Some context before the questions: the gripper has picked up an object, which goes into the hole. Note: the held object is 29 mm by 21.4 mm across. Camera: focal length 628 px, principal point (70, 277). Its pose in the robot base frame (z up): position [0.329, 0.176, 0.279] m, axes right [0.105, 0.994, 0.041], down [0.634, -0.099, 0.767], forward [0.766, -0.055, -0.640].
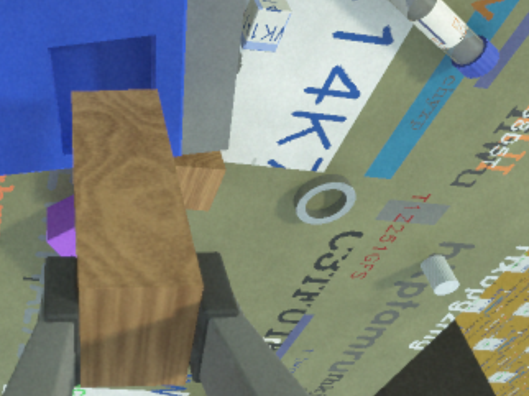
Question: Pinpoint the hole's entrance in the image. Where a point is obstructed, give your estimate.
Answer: (105, 99)
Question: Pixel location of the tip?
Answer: (112, 140)
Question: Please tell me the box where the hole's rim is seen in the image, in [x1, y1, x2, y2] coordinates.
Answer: [47, 34, 155, 155]
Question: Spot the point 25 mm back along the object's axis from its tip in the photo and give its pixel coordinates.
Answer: (119, 198)
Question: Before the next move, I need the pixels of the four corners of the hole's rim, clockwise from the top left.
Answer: (47, 47), (155, 34), (155, 144), (62, 155)
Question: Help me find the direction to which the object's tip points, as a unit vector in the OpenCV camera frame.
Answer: [-0.02, -0.71, 0.71]
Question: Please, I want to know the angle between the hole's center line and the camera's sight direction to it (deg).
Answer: 34.8°
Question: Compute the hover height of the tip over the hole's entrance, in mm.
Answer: 18.8 mm
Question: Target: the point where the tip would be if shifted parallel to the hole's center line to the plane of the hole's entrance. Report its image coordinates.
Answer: (107, 99)
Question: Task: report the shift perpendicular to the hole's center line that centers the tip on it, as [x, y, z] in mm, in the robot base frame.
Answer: [0.2, -0.5, 0.0]
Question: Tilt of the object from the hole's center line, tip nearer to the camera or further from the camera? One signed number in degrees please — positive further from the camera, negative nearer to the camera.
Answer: 5.4
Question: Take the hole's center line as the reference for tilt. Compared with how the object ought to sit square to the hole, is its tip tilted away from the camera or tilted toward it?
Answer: Away from the camera
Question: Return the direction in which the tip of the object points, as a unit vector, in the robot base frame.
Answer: [0.09, 0.01, -1.00]
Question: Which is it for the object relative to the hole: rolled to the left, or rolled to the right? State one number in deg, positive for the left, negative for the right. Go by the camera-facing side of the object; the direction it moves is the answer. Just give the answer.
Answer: -5.0
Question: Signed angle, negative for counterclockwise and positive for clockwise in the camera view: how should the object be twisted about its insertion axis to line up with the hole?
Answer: -5.0°
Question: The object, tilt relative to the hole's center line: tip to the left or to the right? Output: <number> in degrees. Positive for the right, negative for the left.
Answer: 0.5
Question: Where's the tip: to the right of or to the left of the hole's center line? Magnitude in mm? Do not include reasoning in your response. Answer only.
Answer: right, 0.5 mm
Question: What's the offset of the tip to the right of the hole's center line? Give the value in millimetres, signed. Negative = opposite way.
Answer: 0.5
